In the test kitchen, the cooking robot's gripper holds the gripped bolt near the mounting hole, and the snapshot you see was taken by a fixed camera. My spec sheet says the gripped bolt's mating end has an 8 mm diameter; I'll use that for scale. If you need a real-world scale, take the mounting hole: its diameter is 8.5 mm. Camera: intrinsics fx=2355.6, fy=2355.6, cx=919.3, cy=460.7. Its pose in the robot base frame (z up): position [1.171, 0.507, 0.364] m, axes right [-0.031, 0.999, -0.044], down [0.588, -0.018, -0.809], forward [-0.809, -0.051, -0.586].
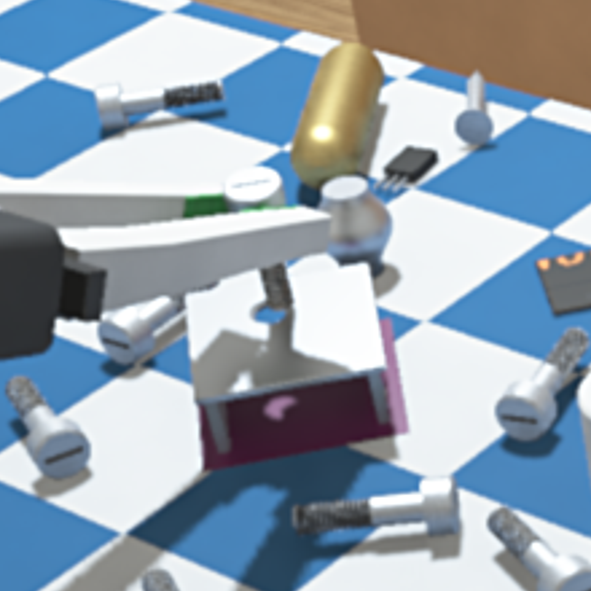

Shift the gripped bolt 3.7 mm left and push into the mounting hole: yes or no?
Yes. It's already straight, so go ahead.

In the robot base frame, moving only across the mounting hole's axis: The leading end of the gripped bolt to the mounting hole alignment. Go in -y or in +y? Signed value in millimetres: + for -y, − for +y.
3.5

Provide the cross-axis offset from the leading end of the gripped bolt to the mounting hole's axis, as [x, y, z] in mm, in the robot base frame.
[1.2, -3.5, 0.0]

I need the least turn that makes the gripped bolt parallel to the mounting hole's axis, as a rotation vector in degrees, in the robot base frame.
[0, 0, 0]

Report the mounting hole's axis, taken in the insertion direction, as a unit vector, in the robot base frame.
[-0.13, -0.04, -0.99]

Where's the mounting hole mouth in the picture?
(268, 311)

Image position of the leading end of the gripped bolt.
(281, 303)

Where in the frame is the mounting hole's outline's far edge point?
(266, 302)

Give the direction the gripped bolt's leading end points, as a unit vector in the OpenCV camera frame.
[0.01, 0.73, 0.69]

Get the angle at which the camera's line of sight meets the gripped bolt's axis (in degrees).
52°

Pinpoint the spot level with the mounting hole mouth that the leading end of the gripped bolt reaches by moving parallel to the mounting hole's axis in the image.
(282, 308)
